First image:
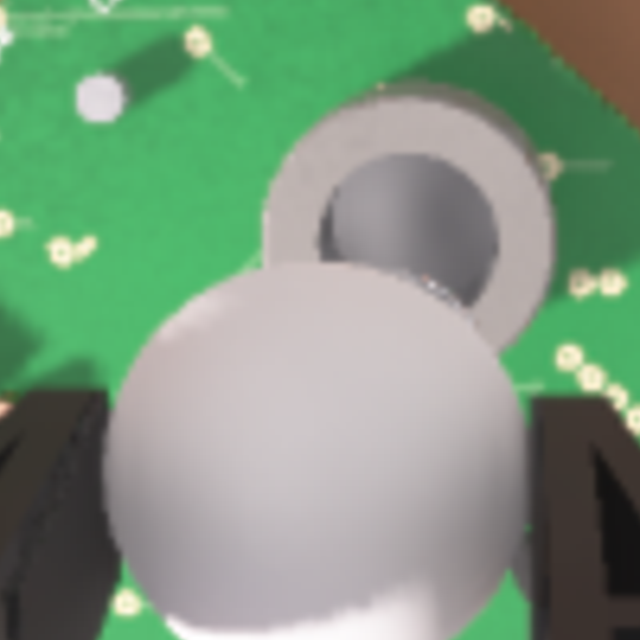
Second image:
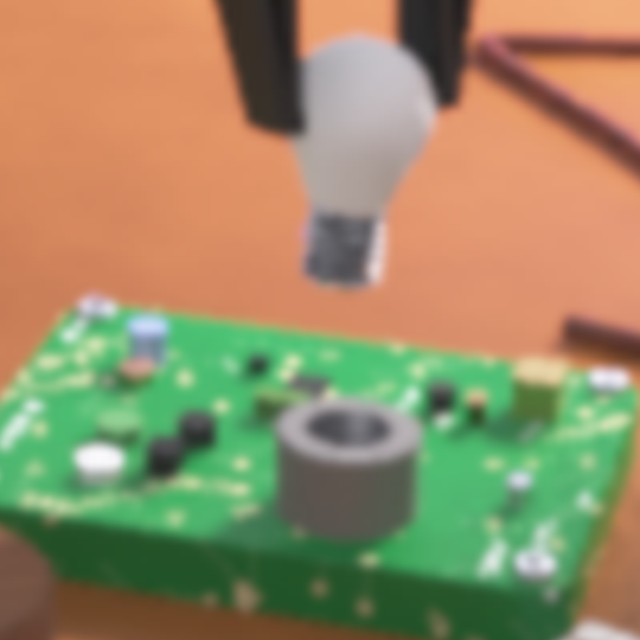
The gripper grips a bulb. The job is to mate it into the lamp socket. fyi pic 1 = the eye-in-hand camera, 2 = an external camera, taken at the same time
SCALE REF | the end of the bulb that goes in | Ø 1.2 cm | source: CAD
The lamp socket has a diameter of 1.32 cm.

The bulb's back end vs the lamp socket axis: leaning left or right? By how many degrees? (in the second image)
3.9° right
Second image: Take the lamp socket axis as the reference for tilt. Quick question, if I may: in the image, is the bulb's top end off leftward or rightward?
It is off 3.9° rightward.
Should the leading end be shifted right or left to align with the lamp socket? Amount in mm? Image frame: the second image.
2.2 mm right
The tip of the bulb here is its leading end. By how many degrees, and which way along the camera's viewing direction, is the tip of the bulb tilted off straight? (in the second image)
4.3° toward the camera
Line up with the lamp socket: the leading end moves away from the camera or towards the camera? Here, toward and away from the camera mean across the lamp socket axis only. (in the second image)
Towards
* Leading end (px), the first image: [394, 360]
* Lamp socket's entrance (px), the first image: [408, 242]
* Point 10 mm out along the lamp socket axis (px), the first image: [401, 264]
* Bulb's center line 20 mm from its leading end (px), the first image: [337, 444]
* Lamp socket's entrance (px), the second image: [348, 428]
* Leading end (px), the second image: [339, 277]
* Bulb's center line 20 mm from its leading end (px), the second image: [353, 148]
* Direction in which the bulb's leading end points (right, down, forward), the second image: [-0.07, 0.96, 0.27]
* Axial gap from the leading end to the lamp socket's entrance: 22.9 mm
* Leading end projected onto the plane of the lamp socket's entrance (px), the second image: [333, 417]
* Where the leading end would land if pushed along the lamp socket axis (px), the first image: [411, 297]
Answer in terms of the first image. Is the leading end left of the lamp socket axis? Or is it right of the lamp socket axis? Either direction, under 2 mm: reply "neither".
neither
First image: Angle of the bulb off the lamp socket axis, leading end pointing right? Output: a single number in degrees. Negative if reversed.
5.6
